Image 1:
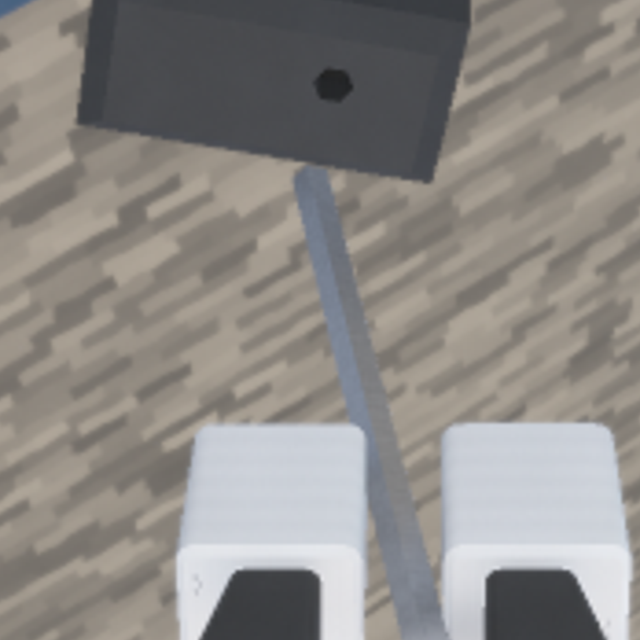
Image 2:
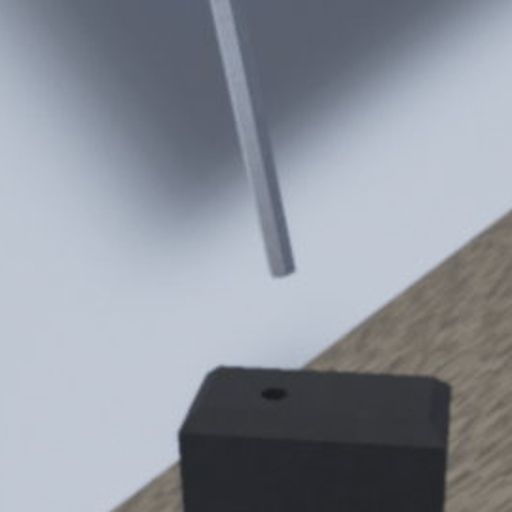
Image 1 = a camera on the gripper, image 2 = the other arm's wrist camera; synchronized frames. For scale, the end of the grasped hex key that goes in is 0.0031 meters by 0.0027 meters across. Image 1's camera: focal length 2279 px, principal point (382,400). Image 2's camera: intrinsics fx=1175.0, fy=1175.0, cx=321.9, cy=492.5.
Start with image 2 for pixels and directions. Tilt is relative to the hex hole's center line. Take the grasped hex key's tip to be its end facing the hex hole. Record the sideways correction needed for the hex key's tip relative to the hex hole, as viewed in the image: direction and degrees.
Left, 10.0°
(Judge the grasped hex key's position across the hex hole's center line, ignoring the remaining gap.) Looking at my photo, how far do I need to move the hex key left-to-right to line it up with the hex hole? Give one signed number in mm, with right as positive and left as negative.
-1 mm
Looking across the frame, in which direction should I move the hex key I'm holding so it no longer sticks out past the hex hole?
To the left.
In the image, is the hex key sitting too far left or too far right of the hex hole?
Right
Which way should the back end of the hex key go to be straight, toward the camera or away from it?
Toward the camera, by 1.9°.
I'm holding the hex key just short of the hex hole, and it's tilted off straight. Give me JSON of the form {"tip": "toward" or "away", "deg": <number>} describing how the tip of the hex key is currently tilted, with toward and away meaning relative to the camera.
{"tip": "toward", "deg": 1.9}
